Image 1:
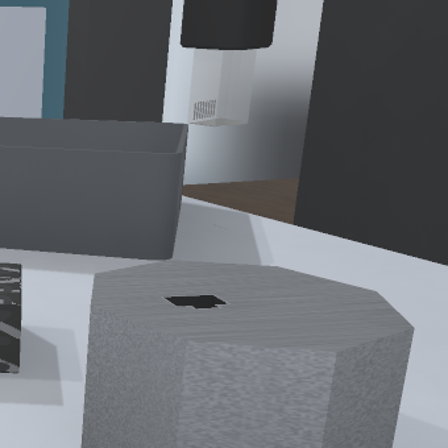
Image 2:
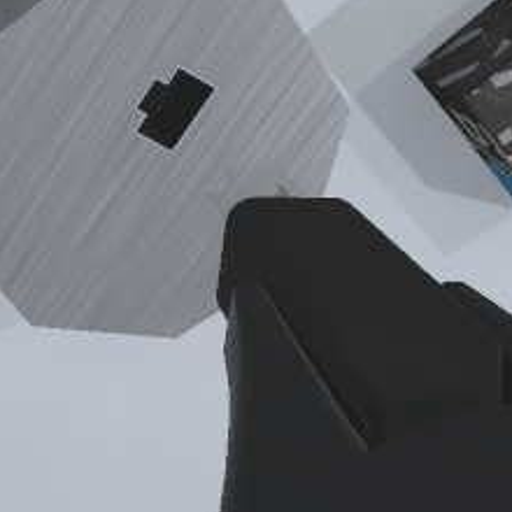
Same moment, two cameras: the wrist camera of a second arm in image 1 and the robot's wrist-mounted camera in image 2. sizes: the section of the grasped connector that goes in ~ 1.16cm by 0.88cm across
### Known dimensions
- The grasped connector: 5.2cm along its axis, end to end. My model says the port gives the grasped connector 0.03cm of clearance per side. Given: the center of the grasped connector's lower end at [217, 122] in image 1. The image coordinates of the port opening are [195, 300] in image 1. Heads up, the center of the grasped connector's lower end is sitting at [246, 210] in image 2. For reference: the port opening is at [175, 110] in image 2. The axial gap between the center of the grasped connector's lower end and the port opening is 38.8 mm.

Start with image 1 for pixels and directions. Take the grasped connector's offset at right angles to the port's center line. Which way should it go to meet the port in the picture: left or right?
Left

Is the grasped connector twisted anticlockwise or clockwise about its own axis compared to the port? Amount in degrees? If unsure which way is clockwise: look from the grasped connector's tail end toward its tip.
29 degrees anticlockwise

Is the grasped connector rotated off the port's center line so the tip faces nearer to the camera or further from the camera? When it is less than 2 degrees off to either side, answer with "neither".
further

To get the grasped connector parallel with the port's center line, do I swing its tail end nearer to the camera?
no

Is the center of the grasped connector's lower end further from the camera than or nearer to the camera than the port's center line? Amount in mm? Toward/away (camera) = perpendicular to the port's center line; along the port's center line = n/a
0.4 mm further
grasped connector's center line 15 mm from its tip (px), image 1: [225, 47]
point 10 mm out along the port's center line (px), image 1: [199, 256]
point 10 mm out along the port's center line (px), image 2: [191, 130]
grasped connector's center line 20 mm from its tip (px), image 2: [298, 275]
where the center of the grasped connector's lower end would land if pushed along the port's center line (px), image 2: [172, 114]
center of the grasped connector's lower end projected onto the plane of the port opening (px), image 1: [198, 300]
